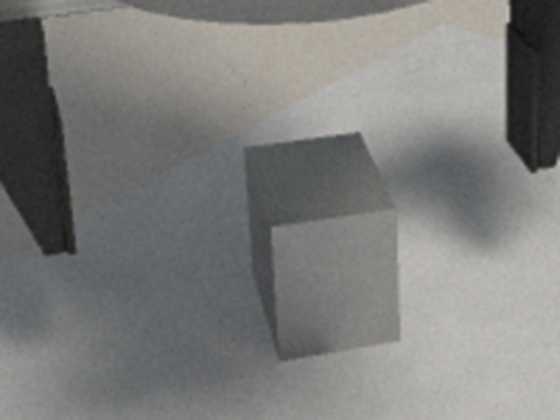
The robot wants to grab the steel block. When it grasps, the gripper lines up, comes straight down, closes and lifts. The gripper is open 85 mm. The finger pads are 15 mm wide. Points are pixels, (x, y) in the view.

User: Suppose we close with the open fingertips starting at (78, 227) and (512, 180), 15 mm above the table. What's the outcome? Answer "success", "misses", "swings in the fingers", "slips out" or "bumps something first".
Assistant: success
